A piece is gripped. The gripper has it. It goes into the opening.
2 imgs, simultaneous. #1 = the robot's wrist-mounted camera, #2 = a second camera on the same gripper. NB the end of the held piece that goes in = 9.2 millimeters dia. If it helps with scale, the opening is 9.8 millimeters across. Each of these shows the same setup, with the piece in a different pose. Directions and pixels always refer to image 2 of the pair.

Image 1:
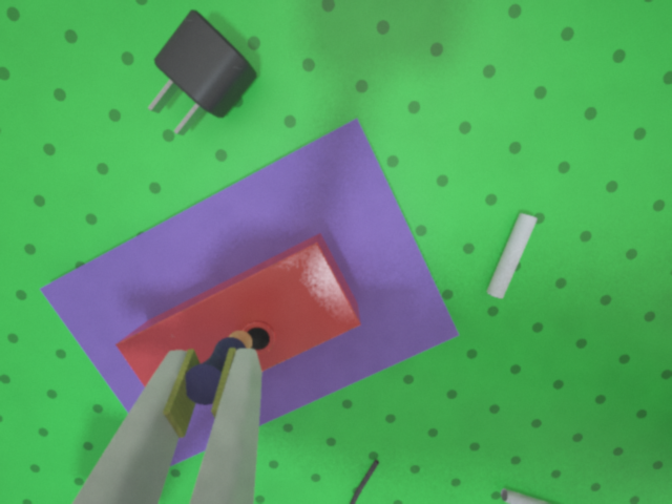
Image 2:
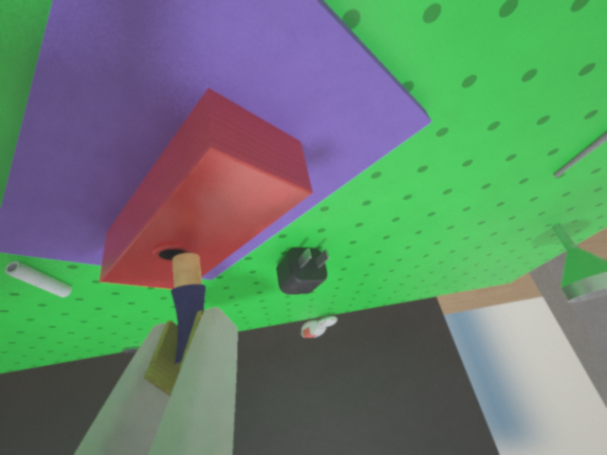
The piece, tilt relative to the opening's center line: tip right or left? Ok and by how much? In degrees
5° left
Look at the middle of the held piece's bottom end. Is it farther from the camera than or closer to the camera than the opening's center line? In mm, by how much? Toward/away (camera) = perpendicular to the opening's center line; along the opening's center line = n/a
3.6 mm closer
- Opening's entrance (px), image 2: (172, 254)
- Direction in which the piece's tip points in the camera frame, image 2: [-0.22, -0.90, 0.38]

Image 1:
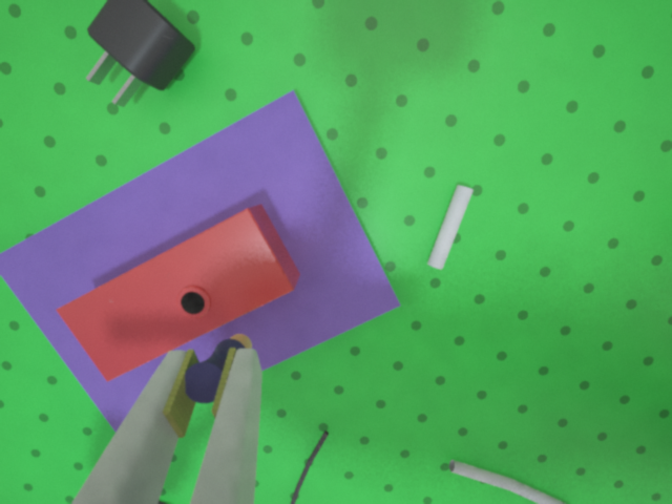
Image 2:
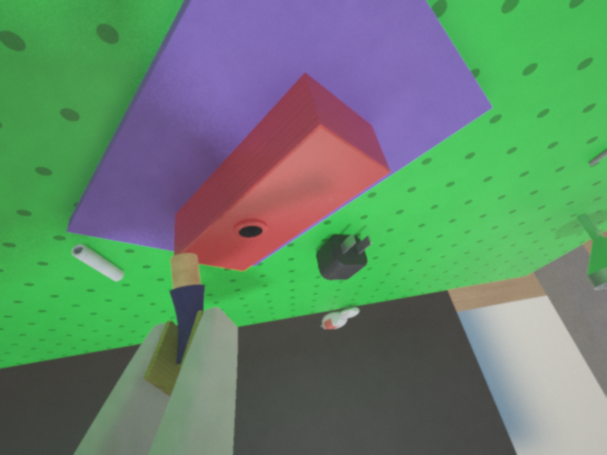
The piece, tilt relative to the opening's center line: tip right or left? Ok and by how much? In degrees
5° left
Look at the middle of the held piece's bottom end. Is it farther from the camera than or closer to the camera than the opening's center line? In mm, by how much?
0.7 mm closer
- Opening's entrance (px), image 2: (250, 231)
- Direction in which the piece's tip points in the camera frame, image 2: [-0.23, -0.92, 0.33]
